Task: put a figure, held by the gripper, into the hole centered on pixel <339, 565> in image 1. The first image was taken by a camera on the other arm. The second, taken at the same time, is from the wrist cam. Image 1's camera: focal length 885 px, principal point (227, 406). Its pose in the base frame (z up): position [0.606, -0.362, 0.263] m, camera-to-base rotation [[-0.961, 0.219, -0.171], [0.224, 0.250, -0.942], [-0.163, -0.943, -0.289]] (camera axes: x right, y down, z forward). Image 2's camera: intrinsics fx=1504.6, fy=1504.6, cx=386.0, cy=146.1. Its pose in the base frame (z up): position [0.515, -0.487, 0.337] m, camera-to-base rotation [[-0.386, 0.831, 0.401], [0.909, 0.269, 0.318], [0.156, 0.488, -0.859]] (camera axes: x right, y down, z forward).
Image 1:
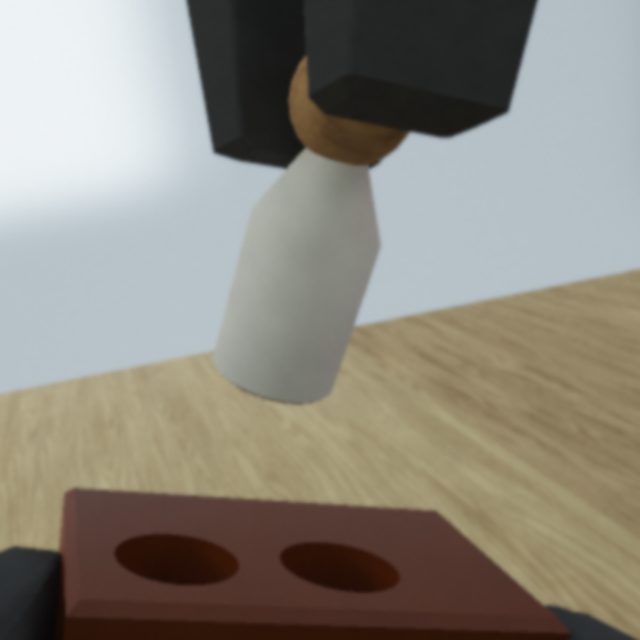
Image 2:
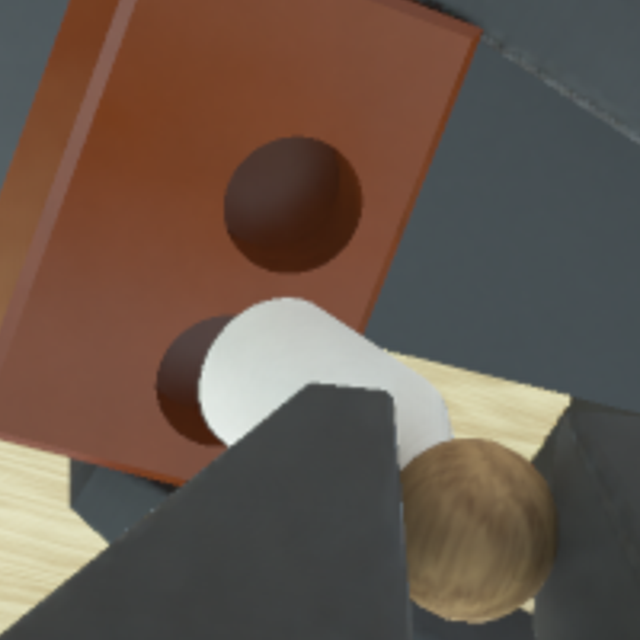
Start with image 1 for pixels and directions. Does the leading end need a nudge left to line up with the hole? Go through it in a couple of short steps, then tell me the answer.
Leading end at (272, 374), hole at (339, 565)
Gap along the axis ≈ 20.4 mm
Pushed straight in, it lands at (246, 551)
Its miss has a component of 94.2 px left
Scale that way ≈ 8.99 px/mm
Offset = 94.2 / 8.99 = 10.5 mm
=> No
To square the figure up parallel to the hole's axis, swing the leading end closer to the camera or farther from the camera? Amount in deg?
14 degrees closer
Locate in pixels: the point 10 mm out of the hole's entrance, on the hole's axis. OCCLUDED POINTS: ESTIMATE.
(354, 480)
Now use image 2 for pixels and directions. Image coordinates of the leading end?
(271, 372)
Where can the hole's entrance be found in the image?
(293, 205)
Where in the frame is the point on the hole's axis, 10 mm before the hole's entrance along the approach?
(317, 234)
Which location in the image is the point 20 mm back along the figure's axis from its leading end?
(399, 473)
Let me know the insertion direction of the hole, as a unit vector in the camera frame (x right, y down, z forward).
[-0.26, -0.22, 0.94]
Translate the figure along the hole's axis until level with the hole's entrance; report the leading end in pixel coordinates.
(230, 295)
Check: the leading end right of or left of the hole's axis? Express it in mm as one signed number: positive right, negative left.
-6.3
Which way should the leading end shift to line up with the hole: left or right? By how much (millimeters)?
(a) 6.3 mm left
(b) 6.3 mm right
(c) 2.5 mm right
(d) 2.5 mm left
b
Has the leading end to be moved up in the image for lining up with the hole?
Yes
